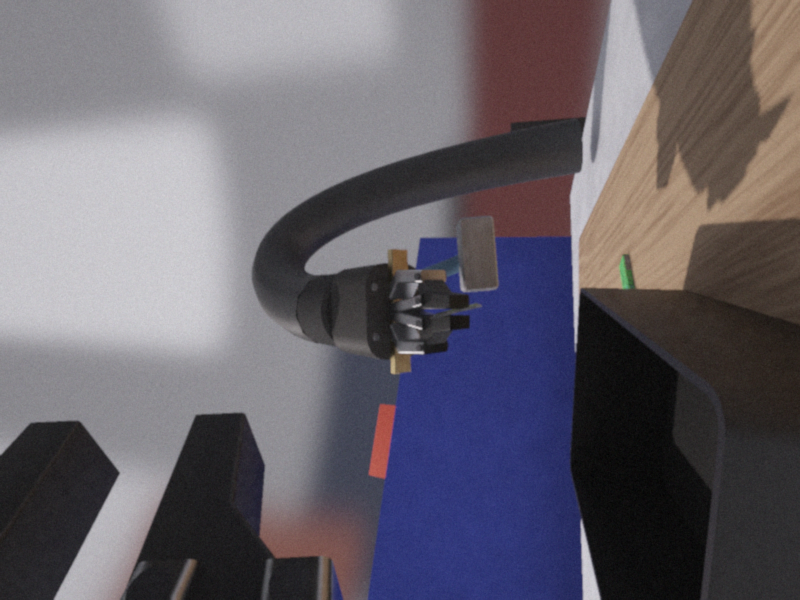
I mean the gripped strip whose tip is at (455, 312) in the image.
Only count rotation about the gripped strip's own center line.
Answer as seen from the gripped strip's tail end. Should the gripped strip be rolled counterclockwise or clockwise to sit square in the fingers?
counterclockwise
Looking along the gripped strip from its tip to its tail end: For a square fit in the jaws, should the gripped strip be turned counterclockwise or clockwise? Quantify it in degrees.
13° clockwise
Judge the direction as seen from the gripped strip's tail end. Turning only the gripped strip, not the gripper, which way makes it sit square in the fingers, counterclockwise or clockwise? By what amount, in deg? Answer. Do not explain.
13° counterclockwise
